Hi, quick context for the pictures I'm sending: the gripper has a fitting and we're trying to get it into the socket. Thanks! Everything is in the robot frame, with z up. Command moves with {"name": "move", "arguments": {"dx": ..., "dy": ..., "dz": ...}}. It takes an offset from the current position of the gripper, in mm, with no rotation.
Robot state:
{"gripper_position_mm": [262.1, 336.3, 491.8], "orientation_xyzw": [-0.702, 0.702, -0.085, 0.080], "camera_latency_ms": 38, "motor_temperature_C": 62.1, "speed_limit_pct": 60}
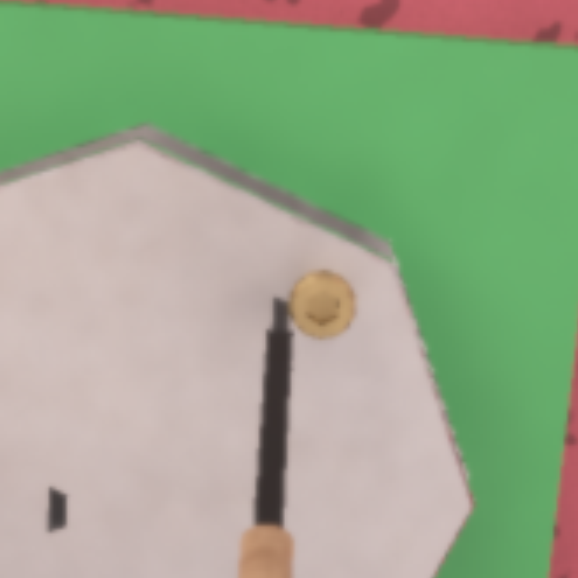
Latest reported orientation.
[-0.702, 0.702, -0.085, 0.080]

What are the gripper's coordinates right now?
[262.1, 336.3, 491.8]
